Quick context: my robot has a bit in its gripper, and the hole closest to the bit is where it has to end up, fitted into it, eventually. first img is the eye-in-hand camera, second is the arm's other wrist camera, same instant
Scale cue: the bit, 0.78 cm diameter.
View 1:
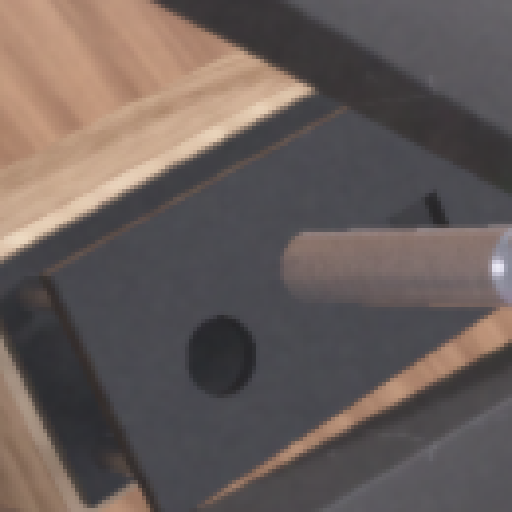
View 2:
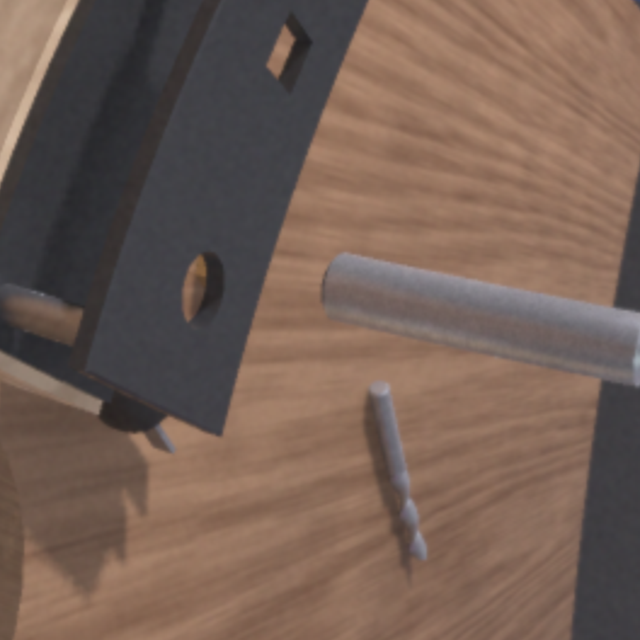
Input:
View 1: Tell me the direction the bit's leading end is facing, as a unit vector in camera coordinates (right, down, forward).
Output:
[-0.70, 0.00, 0.71]

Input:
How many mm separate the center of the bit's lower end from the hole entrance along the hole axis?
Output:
26.0 mm

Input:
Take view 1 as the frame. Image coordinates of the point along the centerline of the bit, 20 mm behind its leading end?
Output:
(409,267)

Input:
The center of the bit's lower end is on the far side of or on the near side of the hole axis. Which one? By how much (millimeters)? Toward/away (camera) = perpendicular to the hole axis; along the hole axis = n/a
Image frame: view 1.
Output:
4.1 mm to the near side

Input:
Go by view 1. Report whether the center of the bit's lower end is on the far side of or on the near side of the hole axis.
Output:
Near side

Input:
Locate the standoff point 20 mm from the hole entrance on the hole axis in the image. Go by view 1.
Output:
(306,363)

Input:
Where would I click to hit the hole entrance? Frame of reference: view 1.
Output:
(221,356)

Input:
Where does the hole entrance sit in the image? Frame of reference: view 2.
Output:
(204,290)

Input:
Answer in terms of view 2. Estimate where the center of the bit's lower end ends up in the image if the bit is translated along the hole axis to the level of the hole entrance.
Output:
(166,246)

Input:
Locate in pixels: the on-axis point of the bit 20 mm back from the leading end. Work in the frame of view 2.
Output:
(484,318)

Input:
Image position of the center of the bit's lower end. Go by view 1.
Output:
(307,267)

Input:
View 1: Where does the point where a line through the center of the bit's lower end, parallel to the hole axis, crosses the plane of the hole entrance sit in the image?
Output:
(196,267)

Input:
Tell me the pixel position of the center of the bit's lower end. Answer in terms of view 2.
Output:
(333,285)

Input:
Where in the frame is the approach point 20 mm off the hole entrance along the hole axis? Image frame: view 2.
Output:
(325,320)

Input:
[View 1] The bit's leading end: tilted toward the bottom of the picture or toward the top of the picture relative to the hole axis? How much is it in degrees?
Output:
0°

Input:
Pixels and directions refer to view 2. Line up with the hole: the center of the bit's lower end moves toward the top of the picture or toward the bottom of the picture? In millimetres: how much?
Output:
4.2 mm down

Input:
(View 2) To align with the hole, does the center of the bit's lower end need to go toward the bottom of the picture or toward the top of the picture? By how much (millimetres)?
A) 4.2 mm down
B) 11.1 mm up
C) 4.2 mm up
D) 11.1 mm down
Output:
A
